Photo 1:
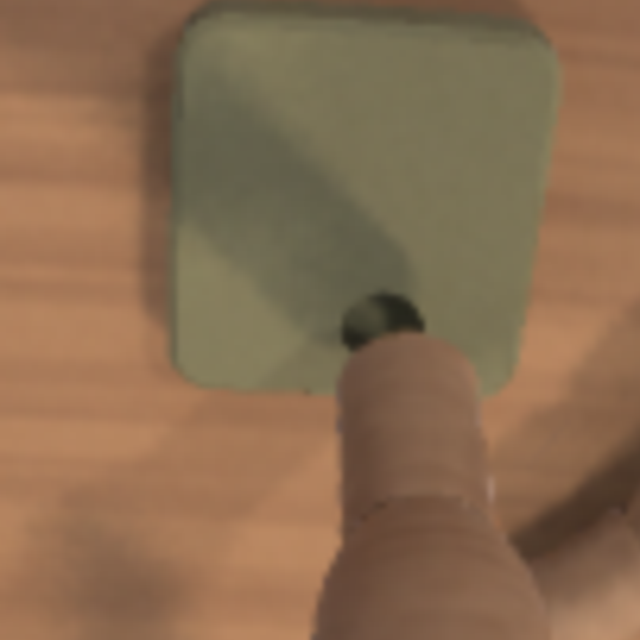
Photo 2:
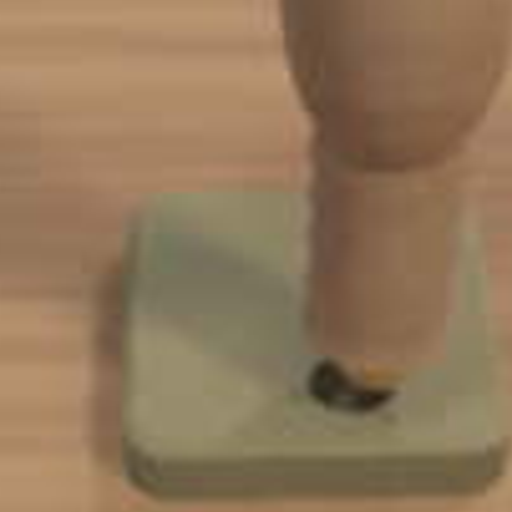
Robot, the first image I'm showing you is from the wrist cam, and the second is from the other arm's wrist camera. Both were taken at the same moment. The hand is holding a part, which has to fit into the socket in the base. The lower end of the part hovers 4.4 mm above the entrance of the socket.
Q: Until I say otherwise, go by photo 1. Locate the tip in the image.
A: (403, 358)
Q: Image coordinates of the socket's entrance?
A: (382, 329)
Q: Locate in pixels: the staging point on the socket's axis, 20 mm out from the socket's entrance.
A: (389, 416)
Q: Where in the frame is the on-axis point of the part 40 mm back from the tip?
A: (425, 586)
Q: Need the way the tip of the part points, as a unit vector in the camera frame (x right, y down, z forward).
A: [-0.08, -0.70, 0.71]
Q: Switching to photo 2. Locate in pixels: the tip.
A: (376, 362)
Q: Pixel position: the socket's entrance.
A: (351, 383)
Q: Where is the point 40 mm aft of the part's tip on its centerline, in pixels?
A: (394, 80)
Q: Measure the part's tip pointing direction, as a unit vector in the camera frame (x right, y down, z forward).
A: [0.01, 0.73, 0.68]
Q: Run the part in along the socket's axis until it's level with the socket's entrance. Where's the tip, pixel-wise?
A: (375, 391)
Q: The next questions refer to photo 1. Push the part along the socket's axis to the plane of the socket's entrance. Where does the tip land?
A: (401, 340)
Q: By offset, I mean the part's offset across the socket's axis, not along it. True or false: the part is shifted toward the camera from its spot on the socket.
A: False
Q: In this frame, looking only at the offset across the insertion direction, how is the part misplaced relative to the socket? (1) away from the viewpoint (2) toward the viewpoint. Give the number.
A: 1
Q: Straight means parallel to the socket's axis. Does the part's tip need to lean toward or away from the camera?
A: It needs to lean away from the camera.
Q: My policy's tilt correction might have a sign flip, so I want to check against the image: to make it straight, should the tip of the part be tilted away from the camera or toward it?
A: The tip should be tilted away from the camera.
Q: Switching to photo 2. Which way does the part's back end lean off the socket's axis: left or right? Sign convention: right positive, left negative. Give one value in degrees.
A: 0.8
